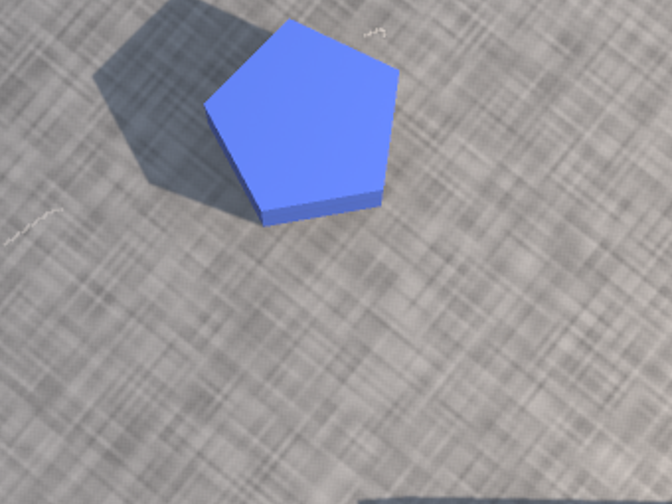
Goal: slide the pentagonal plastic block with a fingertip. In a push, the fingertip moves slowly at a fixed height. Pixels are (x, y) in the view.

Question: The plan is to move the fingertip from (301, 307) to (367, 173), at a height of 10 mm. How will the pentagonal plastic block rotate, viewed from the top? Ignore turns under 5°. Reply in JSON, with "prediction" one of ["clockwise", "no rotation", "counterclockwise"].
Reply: {"prediction": "counterclockwise"}
